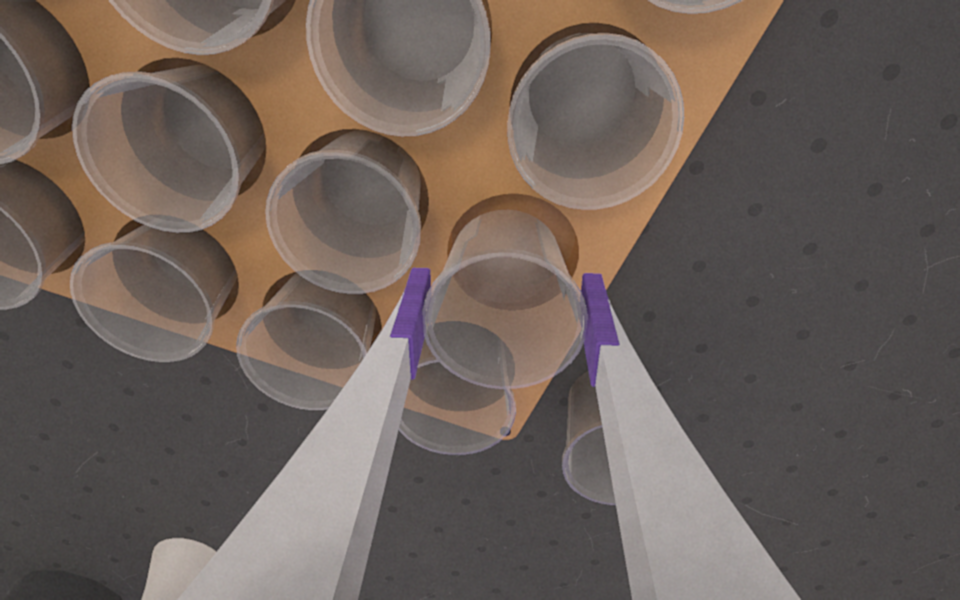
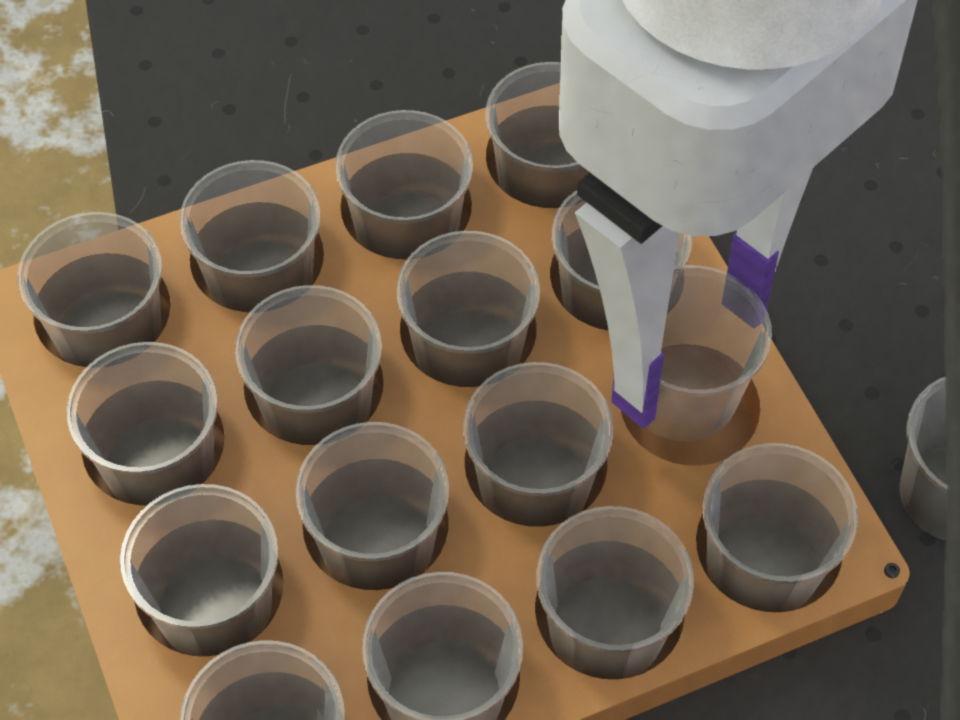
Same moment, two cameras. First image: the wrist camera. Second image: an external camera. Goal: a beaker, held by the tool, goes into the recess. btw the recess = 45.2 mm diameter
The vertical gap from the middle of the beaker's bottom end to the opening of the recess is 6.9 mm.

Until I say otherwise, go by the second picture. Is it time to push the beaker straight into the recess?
Yes. It's lined up and straight, so guide it straight in.
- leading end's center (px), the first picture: (505, 258)
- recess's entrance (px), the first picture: (512, 255)
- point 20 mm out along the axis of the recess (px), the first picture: (512, 285)
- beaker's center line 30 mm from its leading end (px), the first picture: (504, 308)
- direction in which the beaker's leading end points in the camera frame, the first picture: [0.05, -0.54, 0.84]
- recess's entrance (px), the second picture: (690, 403)
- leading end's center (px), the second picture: (682, 392)
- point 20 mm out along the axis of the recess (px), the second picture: (696, 371)
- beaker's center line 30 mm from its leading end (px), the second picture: (692, 342)
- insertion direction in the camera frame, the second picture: [-0.01, 0.52, 0.85]
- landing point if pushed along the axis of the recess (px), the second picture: (679, 403)
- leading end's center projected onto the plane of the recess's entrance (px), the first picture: (506, 249)
